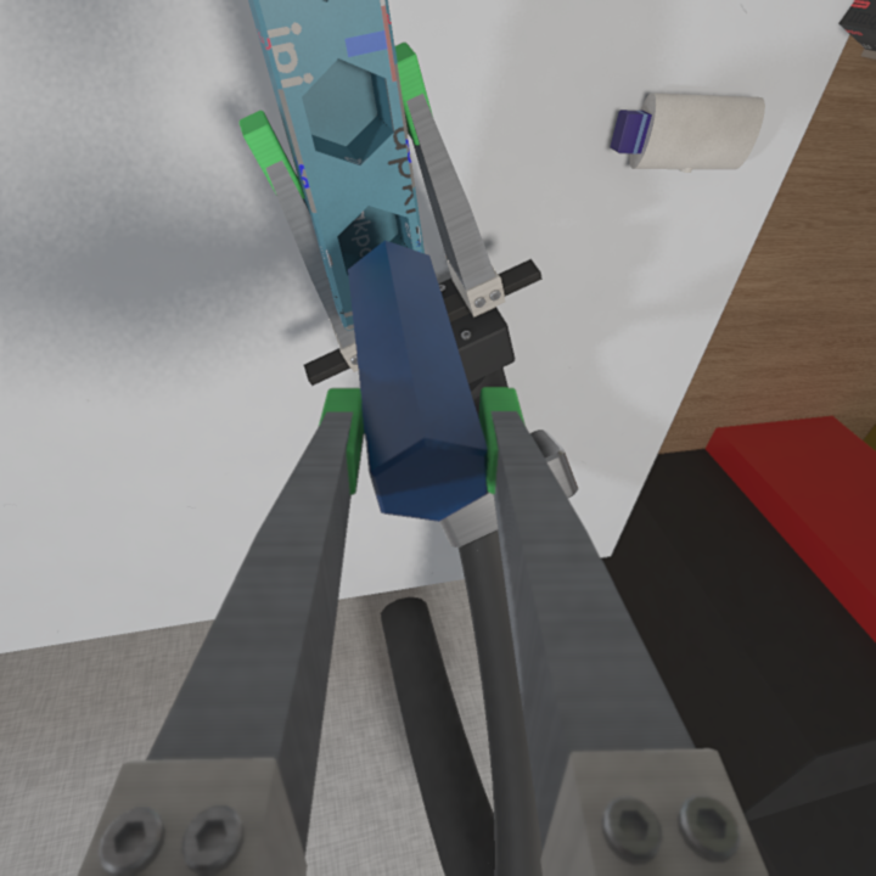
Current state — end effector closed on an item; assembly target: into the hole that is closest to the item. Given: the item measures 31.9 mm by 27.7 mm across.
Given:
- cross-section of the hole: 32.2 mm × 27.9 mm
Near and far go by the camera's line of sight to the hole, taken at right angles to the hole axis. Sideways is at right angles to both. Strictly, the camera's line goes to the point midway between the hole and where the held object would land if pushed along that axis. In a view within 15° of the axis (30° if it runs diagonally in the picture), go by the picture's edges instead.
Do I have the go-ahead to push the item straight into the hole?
No. Swing the item's tail end 10° right, pivoting on its tip. Move the item 2 mm right and 2 mm to the far side. Then slide it straight in.
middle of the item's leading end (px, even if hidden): [392, 281]
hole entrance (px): [377, 246]
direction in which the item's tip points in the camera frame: [-0.16, -0.72, 0.68]
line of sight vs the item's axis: 31°
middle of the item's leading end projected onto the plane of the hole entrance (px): [371, 245]
